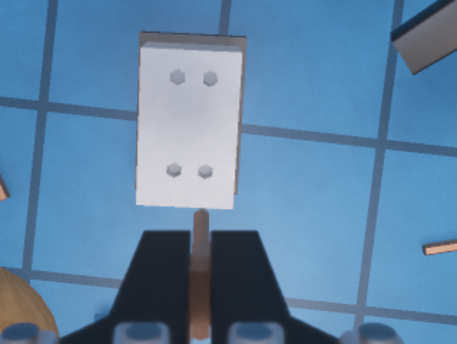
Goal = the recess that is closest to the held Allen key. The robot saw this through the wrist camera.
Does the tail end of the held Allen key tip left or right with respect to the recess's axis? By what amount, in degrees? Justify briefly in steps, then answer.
Leading end at (201, 216)
30 mm back along its center line: (200, 271)
If it were straight, that would be at (200, 271)
The difference has a component of 0.0 px right
At about 5.39 px/mm, that's 0.0 / 5.39 = 0.0 mm
Its tail end leans asin(0.0 / 30) = 0° that way
Answer: 0 deg
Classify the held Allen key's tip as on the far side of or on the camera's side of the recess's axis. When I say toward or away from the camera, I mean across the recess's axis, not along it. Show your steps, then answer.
Leading end at (201, 216), recess at (205, 171)
Gap along the axis ≈ 41.8 mm
Pushed straight in, it lands at (201, 168)
Its miss has a component of 3.4 px towards the camera
Scale that way ≈ 3.27 px/mm
Offset = 3.4 / 3.27 = 1.0 mm
Answer: camera's side
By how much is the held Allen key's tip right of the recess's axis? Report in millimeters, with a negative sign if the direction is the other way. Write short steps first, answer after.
Leading end at (201, 216), recess at (205, 171)
Gap along the axis ≈ 41.8 mm
Pushed straight in, it lands at (201, 168)
Its miss has a component of 3.5 px left
Scale that way ≈ 3.39 px/mm
Offset = 3.5 / 3.39 = 1.0 mm
Answer: -1.0
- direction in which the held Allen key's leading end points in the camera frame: [0.00, -0.20, 0.98]
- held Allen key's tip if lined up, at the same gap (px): (205, 221)
